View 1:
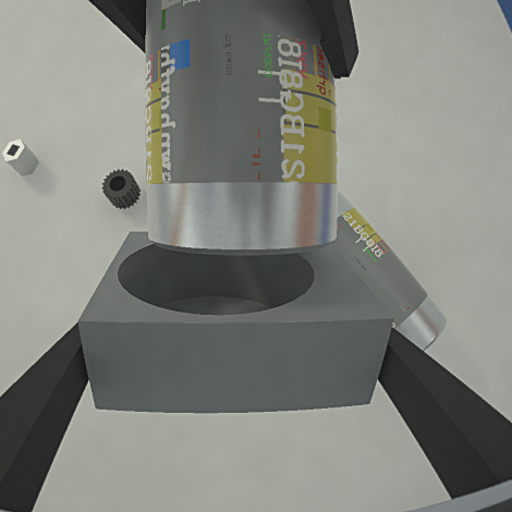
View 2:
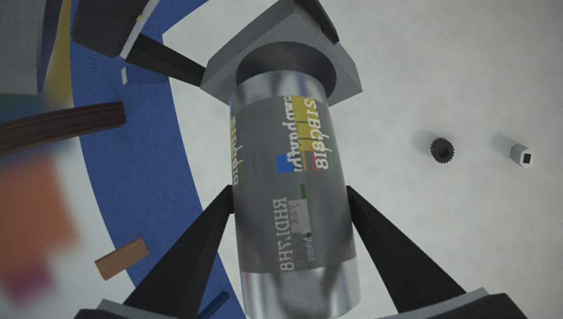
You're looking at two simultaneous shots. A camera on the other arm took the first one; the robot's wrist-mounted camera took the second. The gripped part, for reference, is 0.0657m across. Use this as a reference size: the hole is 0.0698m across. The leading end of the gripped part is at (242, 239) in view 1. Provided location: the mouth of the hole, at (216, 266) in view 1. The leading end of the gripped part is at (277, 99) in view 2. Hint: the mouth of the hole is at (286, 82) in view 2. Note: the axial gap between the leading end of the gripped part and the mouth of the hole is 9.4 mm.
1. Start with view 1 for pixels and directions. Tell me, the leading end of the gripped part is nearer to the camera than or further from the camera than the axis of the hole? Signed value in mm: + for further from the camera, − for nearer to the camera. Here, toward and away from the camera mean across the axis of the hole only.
2

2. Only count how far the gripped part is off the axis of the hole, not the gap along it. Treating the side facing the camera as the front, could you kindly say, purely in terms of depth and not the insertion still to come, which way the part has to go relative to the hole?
Toward the front

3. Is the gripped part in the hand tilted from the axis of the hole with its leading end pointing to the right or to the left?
right

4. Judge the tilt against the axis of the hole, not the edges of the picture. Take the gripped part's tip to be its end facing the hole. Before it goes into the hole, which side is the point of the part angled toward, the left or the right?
It's angled toward the right.

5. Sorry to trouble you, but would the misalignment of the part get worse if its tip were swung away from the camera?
No

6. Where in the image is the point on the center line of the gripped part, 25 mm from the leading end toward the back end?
(241, 168)

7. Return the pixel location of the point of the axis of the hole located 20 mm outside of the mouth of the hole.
(216, 211)

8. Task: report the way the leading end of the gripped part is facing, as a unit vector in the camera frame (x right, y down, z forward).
[0.02, 0.98, 0.19]

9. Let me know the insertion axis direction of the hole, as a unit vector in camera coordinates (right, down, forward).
[0.00, 0.93, 0.37]

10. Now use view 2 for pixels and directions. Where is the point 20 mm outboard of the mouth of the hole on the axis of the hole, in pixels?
(285, 104)

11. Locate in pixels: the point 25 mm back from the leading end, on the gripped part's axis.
(281, 131)

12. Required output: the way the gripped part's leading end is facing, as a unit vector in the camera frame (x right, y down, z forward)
[-0.11, -0.93, 0.34]

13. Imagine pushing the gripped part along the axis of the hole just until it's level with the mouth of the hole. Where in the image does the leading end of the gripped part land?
(277, 89)

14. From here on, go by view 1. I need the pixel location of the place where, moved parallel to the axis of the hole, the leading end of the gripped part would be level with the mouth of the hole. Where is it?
(241, 264)

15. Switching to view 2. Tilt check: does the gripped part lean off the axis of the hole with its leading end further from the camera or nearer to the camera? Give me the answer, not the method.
nearer

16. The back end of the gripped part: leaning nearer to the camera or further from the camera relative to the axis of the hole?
further
